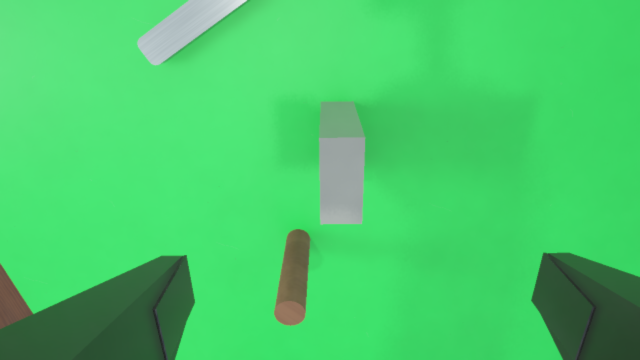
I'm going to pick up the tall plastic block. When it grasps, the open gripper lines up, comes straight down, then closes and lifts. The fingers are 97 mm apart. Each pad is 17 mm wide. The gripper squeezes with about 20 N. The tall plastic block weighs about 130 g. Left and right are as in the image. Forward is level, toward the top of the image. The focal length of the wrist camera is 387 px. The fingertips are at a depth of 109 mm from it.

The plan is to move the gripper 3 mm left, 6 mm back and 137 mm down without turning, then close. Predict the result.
It's held firmly, and lifts cleanly.

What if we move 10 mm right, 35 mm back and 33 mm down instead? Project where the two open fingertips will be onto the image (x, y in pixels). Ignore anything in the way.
(253, 300) and (499, 298)

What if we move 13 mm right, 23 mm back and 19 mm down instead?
(252, 297) and (531, 296)

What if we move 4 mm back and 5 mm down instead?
(198, 277) and (524, 275)

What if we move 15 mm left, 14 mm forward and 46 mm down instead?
(185, 172) and (443, 170)

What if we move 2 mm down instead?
(193, 275) and (533, 273)
